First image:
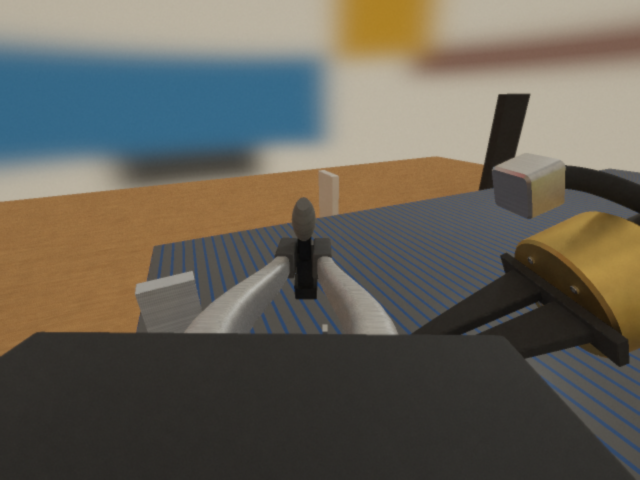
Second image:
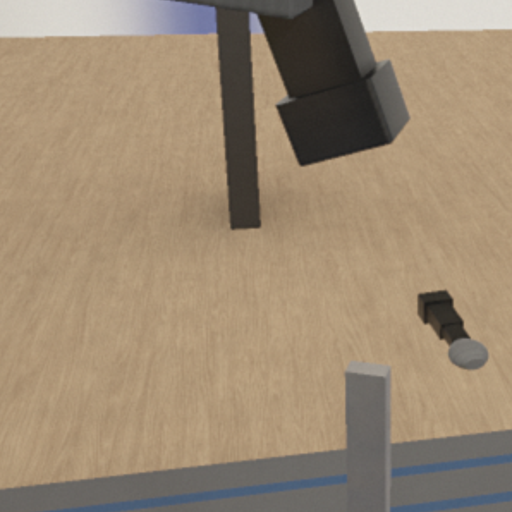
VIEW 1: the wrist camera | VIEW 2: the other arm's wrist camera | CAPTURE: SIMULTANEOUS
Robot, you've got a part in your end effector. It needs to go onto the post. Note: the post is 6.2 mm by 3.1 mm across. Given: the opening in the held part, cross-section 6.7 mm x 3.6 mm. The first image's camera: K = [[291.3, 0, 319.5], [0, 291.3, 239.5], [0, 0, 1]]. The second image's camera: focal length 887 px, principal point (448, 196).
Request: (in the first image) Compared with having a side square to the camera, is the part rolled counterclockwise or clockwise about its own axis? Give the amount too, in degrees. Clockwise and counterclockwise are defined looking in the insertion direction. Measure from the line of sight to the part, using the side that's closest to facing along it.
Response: Clockwise, 4°
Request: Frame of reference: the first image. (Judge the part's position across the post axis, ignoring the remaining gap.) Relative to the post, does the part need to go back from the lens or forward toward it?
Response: Back from the lens, 4.0 mm.
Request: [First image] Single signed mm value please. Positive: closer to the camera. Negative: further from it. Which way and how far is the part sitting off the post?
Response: 4.0
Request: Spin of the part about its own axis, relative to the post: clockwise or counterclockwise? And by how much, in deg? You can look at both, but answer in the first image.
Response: 0°
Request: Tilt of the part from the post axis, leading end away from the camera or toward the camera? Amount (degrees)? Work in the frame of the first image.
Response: Away, 19°
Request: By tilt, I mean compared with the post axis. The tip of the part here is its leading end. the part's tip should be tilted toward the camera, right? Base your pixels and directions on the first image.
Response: yes
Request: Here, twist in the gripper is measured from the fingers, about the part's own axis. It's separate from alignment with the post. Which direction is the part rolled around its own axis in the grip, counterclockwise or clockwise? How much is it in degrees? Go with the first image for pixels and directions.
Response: 0°
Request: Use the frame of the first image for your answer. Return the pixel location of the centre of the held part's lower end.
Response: (306, 288)
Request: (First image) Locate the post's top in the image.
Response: (324, 328)
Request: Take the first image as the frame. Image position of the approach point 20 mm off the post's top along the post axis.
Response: (324, 301)
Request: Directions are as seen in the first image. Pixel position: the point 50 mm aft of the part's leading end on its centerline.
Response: (303, 218)
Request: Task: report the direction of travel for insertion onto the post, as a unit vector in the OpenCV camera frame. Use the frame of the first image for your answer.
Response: [0.02, 0.91, 0.41]
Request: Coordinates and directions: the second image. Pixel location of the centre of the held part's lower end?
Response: (356, 142)
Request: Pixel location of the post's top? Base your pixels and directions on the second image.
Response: (368, 368)
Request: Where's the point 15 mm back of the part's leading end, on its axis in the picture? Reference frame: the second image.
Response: (320, 45)
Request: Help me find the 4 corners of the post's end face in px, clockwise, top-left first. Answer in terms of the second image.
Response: (351, 360), (390, 365), (385, 376), (344, 371)
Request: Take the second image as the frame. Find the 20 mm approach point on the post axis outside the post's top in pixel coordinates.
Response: (367, 246)
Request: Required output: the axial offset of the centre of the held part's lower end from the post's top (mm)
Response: 31.9 mm
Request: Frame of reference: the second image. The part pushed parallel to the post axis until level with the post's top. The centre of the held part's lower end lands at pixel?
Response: (358, 333)
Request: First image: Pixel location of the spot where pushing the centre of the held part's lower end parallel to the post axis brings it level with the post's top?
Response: (308, 333)
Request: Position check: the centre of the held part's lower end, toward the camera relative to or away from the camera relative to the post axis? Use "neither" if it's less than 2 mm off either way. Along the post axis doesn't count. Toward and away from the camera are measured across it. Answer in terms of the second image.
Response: Away
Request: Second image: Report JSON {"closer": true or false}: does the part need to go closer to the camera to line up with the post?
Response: {"closer": true}
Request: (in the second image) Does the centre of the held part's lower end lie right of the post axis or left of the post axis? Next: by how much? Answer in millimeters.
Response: Left, 1.4 mm
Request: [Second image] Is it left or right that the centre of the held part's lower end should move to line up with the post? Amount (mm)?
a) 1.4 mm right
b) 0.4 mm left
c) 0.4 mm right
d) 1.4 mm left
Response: a
